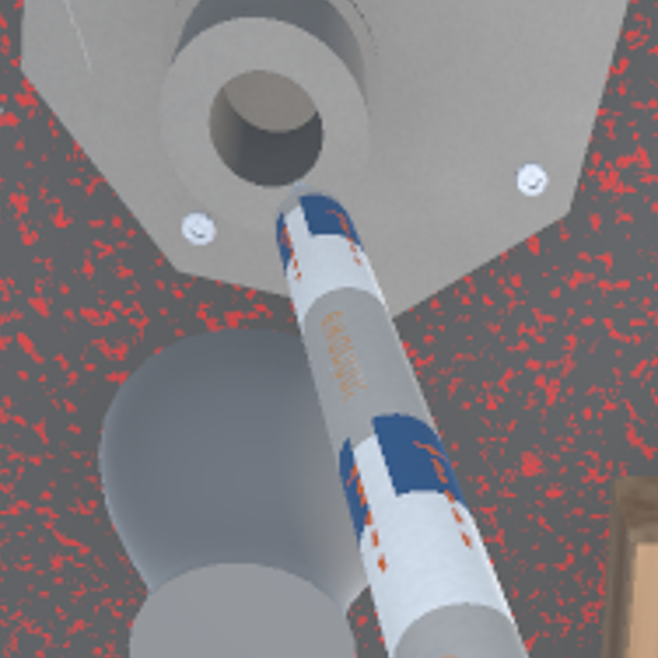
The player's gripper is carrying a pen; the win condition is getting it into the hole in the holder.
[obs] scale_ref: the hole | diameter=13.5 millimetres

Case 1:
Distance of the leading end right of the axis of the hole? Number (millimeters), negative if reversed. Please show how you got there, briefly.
Leading end at (298, 184), hole at (266, 130)
Gap along the axis ≈ 2.7 mm
Pushed straight in, it lands at (299, 176)
Its miss has a component of 36.8 px right
Scale that way ≈ 8.47 px/mm
Offset = 36.8 / 8.47 = 4.3 mm
Final answer: 4.3
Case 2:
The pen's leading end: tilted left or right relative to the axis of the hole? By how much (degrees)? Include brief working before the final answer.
Leading end at (298, 184)
50 mm back along its center line: (354, 348)
If it were straight, that would be at (288, 356)
The difference has a component of 64.6 px right
At about 10.83 px/mm, that's 64.6 / 10.83 = 6.0 mm
Its back end leans asin(6.0 / 50) = 7° that way, so its leading end points left
Final answer: left, 7°
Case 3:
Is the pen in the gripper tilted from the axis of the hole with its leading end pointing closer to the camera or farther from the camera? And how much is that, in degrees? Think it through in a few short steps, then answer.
Leading end at (298, 184)
50 mm back along its center line: (354, 348)
If it were straight, that would be at (288, 356)
The difference has a component of 16.4 px closer to the camera
At about 9.91 px/mm, that's 16.4 / 9.91 = 1.7 mm
Its back end leans asin(1.7 / 50) = 2° that way, so its leading end points farther from the camera
Final answer: farther, 2°
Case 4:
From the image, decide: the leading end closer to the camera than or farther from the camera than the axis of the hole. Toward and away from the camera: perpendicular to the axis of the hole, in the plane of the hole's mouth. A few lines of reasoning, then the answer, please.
Leading end at (298, 184), hole at (266, 130)
Gap along the axis ≈ 2.7 mm
Pushed straight in, it lands at (299, 176)
Its miss has a component of 39.6 px farther from the camera
Scale that way ≈ 8.34 px/mm
Offset = 39.6 / 8.34 = 4.7 mm
Final answer: farther
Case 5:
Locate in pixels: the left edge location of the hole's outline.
(209, 118)
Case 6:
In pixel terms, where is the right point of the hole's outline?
(322, 141)
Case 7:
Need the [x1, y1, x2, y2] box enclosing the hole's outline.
[209, 70, 322, 187]
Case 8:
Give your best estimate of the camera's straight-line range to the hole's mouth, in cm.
18.2 cm
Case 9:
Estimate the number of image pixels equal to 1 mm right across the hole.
8.6
